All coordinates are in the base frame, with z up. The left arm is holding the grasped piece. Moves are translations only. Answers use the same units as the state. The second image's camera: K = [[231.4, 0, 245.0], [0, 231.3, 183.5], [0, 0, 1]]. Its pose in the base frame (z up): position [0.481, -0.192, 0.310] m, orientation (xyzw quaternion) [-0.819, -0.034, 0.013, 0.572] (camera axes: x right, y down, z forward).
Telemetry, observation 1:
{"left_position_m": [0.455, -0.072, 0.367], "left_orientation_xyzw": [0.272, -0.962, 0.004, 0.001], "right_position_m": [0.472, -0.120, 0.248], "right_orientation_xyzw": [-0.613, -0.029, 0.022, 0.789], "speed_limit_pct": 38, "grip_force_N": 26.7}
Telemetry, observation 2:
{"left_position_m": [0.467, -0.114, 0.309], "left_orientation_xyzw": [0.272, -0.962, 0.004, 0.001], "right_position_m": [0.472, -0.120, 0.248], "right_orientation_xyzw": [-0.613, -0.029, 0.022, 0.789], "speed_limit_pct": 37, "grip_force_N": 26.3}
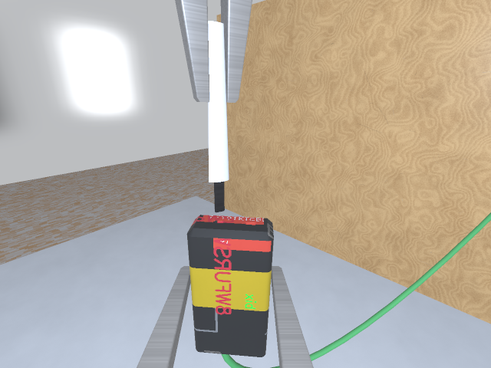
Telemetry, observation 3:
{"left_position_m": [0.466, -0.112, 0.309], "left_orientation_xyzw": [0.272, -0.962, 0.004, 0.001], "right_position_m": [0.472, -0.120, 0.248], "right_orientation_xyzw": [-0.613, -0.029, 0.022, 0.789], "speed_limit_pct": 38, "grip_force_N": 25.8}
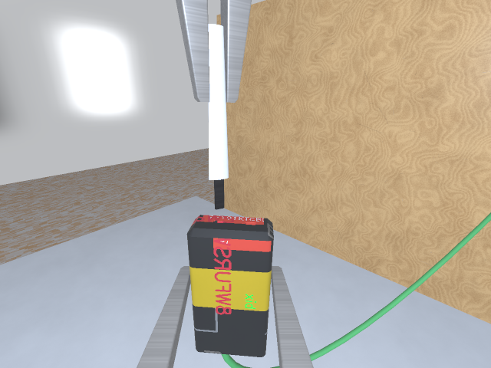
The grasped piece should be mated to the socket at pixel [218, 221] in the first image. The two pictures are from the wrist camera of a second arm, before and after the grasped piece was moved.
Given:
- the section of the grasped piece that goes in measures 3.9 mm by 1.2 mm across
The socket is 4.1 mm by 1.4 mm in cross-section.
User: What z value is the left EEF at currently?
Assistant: 0.309 m
